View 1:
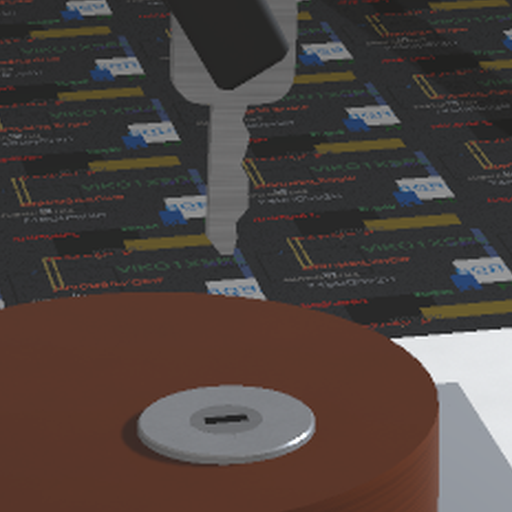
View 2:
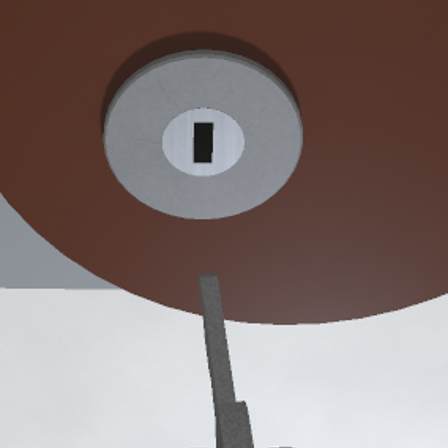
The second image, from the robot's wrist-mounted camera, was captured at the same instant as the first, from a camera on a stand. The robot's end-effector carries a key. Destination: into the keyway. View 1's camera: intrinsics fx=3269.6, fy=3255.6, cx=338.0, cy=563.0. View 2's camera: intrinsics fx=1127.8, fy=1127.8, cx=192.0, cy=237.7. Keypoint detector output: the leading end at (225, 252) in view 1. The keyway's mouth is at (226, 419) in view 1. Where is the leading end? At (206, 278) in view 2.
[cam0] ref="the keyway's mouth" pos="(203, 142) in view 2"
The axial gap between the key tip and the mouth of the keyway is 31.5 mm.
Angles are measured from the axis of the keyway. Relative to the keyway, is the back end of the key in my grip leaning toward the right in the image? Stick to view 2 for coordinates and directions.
Yes
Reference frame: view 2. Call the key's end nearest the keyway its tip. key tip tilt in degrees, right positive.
-5
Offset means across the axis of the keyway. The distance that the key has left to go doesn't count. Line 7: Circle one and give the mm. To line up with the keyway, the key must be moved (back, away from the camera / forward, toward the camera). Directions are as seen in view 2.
Forward, toward the camera, 0.7 mm
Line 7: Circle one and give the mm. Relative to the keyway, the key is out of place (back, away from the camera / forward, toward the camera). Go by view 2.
Back, away from the camera, 0.7 mm
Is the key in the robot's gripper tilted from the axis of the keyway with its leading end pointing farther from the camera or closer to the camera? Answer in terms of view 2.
closer
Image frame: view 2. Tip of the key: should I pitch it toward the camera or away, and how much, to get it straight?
Away, 5°
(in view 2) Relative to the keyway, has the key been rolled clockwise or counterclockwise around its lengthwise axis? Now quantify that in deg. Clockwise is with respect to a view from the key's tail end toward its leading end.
counterclockwise, 2°
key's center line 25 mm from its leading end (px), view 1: (230, 111)
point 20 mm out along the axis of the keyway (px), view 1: (223, 315)
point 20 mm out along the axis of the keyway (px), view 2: (204, 222)
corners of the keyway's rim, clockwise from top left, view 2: (193, 122), (213, 122), (212, 163), (193, 162)
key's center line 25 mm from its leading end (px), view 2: (227, 427)
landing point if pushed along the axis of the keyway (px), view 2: (205, 146)
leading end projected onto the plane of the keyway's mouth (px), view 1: (229, 418)
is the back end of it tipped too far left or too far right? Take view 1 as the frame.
right
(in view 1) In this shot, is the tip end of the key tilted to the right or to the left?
It's tilted to the left.
